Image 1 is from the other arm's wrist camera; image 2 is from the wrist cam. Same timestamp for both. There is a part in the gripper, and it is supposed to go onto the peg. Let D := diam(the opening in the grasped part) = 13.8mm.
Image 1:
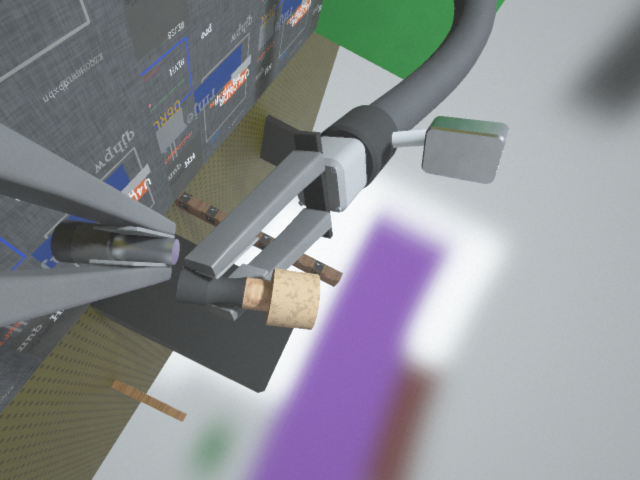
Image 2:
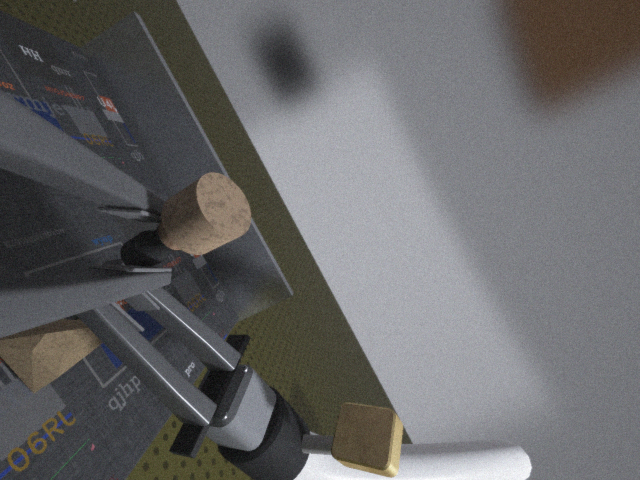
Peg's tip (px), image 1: (175, 251)
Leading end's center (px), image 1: (180, 284)
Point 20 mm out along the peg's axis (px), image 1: (215, 255)
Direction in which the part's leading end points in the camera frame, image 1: [-0.97, -0.16, -0.19]
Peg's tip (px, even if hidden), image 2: (122, 284)
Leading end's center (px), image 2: (137, 255)
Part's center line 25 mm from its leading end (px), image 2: (164, 240)
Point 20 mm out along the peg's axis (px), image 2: (143, 276)
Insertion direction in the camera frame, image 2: [-0.83, 0.27, 0.49]
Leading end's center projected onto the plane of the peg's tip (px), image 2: (134, 257)
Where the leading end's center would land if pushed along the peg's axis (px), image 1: (173, 283)
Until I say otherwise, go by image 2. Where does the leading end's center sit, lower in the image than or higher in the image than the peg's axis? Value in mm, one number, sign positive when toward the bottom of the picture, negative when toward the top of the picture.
-11
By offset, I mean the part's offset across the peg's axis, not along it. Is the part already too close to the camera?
No
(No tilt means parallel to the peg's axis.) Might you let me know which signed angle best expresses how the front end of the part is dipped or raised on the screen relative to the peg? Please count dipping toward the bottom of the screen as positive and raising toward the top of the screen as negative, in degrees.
+4°
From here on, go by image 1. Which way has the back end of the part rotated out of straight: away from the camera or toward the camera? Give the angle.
Away from the camera, 3°
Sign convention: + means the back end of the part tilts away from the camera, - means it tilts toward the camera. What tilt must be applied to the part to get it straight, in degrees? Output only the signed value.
-3
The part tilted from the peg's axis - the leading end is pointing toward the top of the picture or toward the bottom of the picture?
Up
